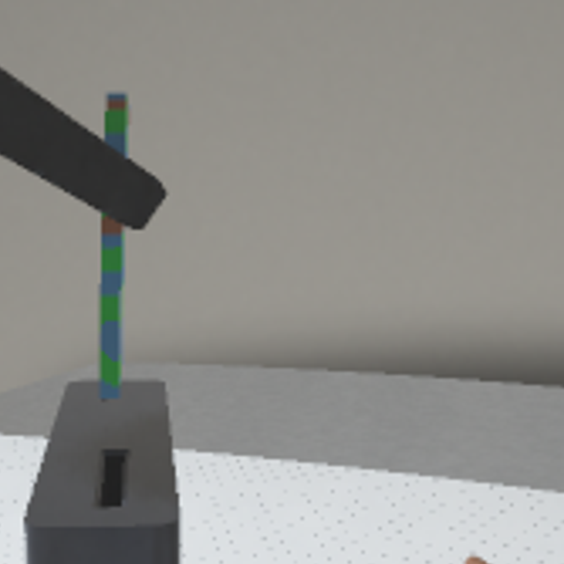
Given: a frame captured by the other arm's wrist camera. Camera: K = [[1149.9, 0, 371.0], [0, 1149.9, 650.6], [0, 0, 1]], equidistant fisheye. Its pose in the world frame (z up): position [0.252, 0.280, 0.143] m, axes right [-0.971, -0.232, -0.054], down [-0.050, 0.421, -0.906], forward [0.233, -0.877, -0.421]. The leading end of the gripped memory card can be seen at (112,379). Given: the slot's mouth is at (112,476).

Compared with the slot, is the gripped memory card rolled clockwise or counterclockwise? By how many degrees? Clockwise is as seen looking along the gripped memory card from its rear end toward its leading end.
0°

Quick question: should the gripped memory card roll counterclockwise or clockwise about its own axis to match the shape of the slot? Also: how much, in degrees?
0°

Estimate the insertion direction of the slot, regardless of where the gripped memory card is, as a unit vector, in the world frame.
[0.10, 0.05, -0.99]

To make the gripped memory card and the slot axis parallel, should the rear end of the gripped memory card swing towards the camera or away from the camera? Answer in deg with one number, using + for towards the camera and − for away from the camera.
0

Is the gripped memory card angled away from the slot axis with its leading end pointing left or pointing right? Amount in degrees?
0°
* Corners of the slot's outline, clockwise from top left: (105,451), (124,450), (121,505), (98,505)
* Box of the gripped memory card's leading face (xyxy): [99, 362, 122, 399]
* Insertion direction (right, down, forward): [-0.06, 0.91, 0.40]
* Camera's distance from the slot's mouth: 13.6 cm
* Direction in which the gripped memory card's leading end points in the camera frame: [-0.06, 0.92, 0.40]
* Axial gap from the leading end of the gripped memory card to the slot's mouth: 11.5 mm
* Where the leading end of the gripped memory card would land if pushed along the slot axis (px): (112,476)
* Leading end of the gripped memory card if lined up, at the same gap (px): (112,379)
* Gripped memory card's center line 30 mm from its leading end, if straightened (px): (116,117)
